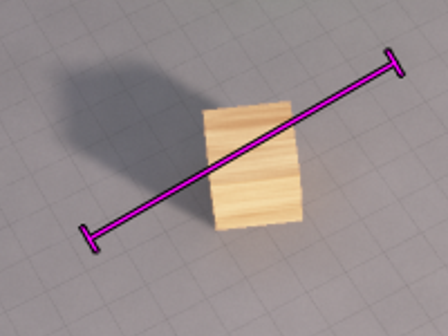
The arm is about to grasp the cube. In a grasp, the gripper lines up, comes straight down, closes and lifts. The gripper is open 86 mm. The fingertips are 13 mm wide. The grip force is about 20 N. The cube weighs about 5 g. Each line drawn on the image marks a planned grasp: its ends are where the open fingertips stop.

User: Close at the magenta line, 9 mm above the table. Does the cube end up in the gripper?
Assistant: Yes
